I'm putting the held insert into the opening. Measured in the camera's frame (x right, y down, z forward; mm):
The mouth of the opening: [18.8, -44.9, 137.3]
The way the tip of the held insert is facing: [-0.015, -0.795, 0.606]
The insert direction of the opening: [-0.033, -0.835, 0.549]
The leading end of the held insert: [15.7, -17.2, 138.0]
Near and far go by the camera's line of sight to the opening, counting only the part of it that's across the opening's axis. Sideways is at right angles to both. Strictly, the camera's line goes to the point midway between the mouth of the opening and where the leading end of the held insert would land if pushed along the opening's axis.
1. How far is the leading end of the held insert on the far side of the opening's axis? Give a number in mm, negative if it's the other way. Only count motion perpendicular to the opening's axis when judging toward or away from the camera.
14.7

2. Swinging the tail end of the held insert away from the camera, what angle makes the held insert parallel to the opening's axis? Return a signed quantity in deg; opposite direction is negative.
4

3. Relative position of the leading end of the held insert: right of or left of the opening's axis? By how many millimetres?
Left, 6.9 mm
